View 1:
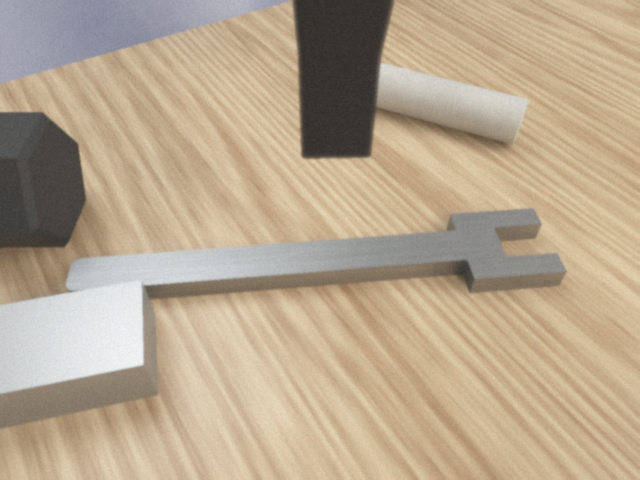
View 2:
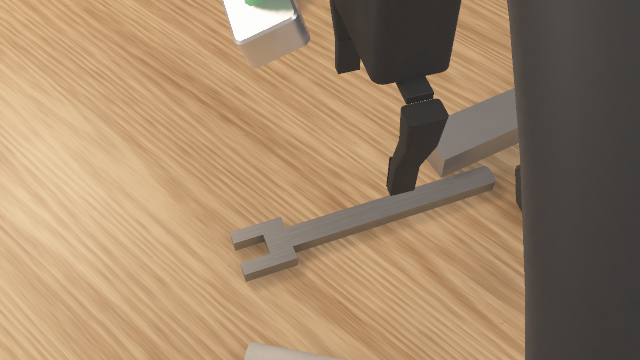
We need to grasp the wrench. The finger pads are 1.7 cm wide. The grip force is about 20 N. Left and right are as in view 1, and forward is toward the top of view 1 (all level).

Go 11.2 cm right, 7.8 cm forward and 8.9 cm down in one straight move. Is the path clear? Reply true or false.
true
